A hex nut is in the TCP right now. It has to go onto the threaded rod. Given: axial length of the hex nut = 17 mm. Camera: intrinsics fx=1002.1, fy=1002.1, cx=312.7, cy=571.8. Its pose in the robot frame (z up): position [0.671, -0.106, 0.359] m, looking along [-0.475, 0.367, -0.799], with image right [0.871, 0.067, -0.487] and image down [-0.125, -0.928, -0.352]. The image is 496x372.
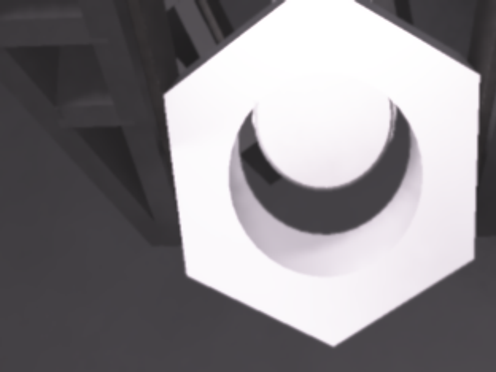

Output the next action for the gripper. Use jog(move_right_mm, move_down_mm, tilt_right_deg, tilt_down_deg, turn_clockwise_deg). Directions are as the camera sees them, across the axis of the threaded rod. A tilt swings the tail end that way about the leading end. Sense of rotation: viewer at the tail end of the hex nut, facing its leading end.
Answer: jog(0.0, 0.0, 0, 0, 0)

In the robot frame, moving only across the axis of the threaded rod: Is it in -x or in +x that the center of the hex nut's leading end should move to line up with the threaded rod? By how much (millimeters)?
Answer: 0.0 mm

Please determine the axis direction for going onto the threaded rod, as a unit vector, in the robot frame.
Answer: [-0.32, 0.82, -0.47]

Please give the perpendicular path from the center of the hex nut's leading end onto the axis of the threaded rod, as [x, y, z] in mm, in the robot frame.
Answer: [0.0, 0.0, 0.0]

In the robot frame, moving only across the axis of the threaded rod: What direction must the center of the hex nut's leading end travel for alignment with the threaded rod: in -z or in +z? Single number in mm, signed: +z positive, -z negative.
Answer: 0.0
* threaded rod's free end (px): (323, 118)
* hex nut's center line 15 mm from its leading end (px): (325, 176)
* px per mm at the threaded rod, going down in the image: 7.9

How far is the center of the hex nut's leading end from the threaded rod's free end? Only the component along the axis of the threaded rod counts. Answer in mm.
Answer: Unclear from nearly end-on: roughly 13 to 29 mm. A side view would settle it.
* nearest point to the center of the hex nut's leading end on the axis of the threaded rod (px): (324, 147)
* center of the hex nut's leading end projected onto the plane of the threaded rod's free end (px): (323, 118)
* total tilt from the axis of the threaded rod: 0°
